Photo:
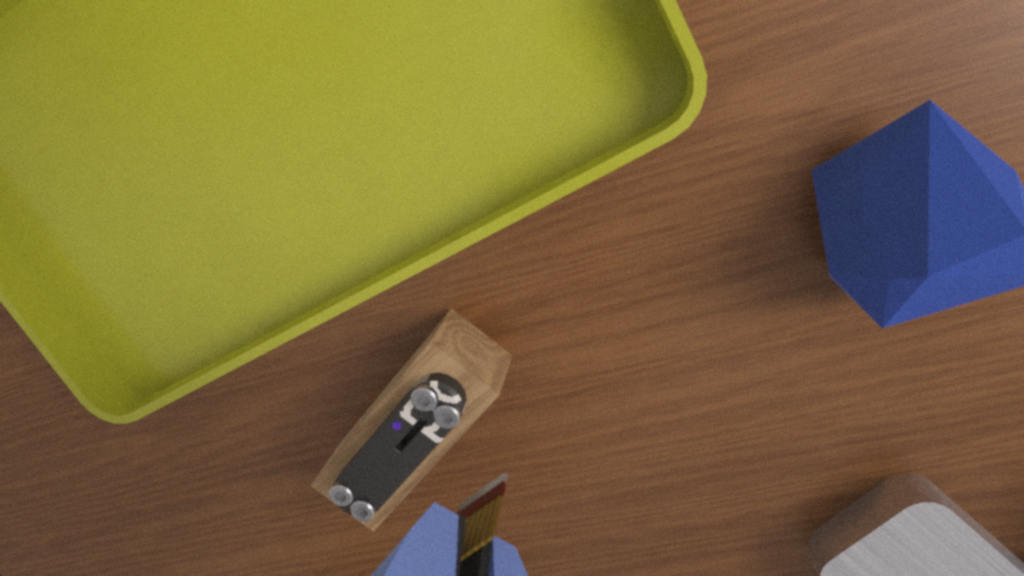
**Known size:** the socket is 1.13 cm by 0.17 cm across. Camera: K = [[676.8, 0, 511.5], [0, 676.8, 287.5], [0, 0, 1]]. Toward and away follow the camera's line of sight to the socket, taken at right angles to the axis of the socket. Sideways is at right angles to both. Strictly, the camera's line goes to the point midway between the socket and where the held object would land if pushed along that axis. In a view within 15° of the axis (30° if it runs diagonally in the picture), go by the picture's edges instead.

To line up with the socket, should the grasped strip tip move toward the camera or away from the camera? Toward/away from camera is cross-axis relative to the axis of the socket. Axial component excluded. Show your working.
Tip at [484, 489], socket at [410, 435]
Gap along the axis ≈ 29.8 mm
Pushed straight in, it lands at [508, 408]
Its miss has a component of 63.2 px toward the camera
Scale that way ≈ 3.75 px/mm
Offset = 63.2 / 3.75 = 16.9 mm
So: away
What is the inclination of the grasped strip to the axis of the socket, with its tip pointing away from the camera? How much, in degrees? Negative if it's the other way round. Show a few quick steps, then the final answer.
If it were straight, the grasped strip would be seen about 38° from end-on
It's seen about 23° from end-on
Its tail end leans 38 - 23 = 15° toward the camera, so its tip points away from the camera
So: +15
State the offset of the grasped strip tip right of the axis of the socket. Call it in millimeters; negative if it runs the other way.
+18.1
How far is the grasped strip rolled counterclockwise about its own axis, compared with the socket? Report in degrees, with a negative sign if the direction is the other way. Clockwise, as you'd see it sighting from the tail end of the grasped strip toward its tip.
-14
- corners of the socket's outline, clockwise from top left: [421, 417], [427, 422], [400, 452], [394, 448]
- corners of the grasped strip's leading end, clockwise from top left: [460, 503], [505, 472], [508, 475], [462, 507]
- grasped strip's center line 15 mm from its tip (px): [473, 525]
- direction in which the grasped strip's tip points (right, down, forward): [0.07, -0.09, 0.99]
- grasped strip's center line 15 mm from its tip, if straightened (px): [466, 546]
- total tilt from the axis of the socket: 15°
